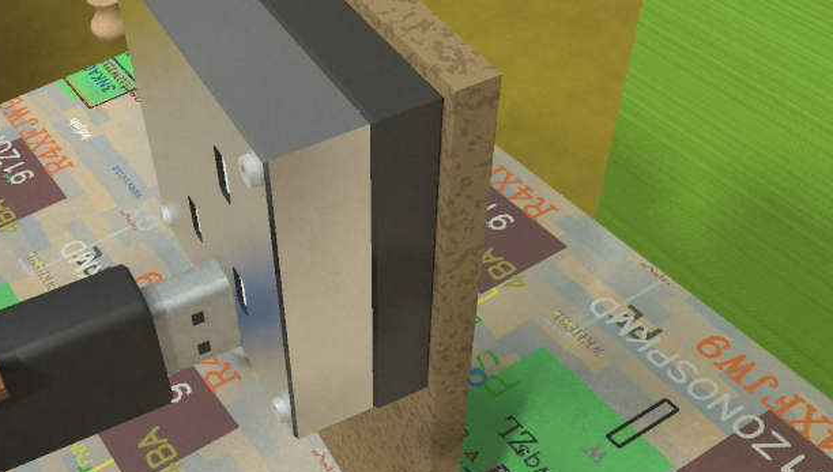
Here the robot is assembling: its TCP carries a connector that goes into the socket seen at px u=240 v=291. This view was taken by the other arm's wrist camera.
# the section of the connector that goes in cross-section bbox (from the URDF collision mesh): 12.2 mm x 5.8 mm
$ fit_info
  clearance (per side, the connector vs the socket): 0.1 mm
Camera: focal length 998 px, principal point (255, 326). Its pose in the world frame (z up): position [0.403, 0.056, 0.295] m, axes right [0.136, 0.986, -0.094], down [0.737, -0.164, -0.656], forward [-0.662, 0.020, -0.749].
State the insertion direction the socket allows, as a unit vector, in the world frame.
[-0.28, 0.96, 0.00]
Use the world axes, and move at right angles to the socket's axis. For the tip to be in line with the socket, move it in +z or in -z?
-z
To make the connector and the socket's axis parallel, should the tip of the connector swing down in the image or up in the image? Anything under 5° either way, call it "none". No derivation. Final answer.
none
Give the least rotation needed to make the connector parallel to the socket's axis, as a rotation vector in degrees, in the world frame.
[0, 0, 0]
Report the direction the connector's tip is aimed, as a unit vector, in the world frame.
[-0.28, 0.96, 0.00]
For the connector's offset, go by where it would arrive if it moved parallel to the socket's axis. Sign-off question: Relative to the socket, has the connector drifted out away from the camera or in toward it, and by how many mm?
In toward the camera, 96 mm
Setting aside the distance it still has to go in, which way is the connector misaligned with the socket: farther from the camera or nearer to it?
Nearer
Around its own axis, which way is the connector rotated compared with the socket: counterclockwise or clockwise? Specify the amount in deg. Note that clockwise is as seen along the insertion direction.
0°
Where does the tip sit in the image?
(229, 303)
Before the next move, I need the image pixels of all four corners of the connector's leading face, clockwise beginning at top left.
(213, 253), (232, 283), (244, 350), (225, 320)
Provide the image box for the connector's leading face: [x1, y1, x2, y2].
[213, 253, 244, 350]
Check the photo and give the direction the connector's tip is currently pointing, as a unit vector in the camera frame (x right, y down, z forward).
[0.91, -0.37, 0.21]
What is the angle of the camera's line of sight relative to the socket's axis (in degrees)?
78°
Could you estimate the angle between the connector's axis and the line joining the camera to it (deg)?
79°
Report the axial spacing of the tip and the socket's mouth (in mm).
22 mm
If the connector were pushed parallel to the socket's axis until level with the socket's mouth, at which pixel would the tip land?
(386, 241)
